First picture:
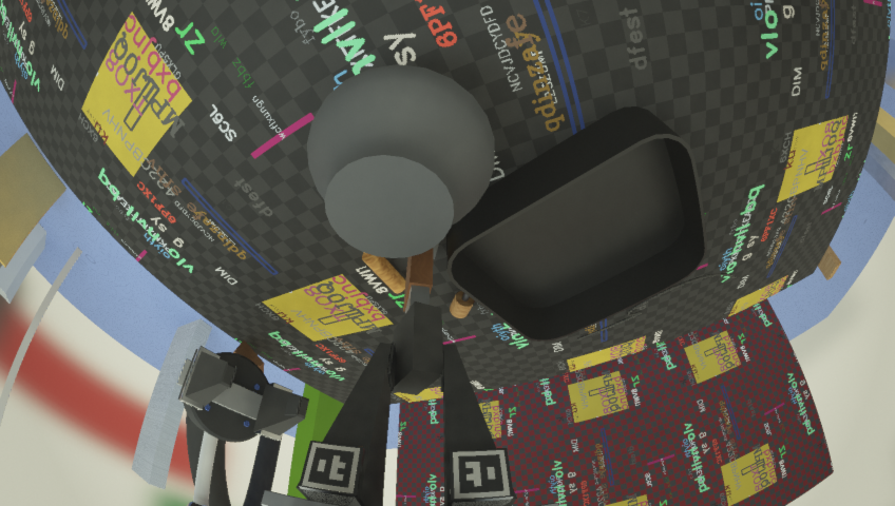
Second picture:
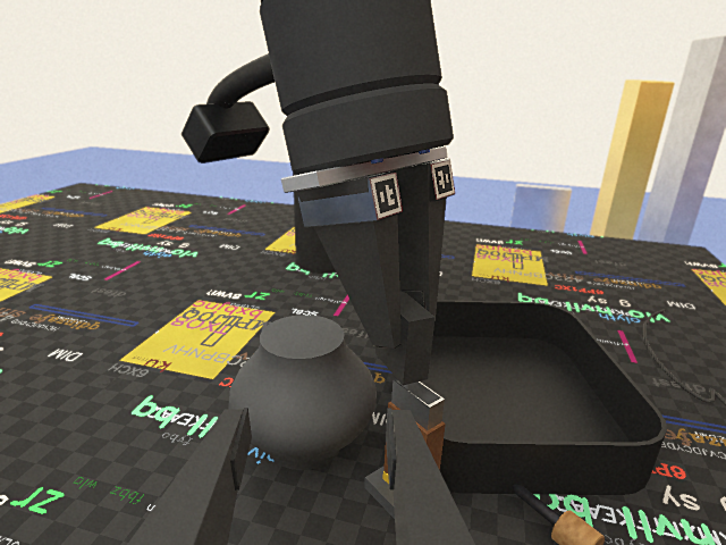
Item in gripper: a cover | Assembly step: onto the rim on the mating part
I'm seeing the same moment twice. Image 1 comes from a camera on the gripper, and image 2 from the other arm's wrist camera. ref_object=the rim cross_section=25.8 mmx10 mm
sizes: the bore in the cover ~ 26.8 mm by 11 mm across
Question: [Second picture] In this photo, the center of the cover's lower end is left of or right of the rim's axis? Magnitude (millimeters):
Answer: 10 mm left
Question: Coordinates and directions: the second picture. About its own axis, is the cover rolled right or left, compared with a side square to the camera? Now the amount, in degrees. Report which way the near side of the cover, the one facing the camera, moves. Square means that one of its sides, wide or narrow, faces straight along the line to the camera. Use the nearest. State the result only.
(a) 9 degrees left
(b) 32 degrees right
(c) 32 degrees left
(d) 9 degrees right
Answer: b
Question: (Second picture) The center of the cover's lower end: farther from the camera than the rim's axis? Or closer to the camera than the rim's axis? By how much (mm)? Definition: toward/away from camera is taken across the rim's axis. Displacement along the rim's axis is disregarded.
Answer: 8 mm farther
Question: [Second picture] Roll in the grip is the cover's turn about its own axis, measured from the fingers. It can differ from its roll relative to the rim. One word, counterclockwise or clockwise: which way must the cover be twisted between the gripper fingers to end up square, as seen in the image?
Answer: counterclockwise
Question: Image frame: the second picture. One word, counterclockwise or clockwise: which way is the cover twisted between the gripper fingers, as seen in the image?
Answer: clockwise
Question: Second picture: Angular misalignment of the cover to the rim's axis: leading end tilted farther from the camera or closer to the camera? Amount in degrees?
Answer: 1 degree closer
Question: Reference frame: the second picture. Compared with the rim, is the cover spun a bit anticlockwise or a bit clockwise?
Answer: clockwise
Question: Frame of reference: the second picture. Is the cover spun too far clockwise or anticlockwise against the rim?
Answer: clockwise
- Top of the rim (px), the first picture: [415, 320]
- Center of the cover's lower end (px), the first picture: [416, 319]
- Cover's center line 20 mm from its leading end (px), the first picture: [415, 355]
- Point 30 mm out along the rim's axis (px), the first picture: [413, 371]
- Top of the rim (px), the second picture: [418, 389]
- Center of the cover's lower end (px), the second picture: [400, 366]
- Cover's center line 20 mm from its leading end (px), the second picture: [403, 331]
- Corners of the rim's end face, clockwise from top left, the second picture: [392, 380], [407, 373], [444, 399], [429, 407]
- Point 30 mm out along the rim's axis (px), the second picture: [422, 336]
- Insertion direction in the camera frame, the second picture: [-0.03, 0.92, 0.40]
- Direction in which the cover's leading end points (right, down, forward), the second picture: [-0.05, 0.92, 0.39]
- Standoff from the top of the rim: 7 mm
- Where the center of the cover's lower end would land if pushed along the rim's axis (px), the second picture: [399, 378]
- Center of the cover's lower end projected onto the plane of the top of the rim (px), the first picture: [416, 307]
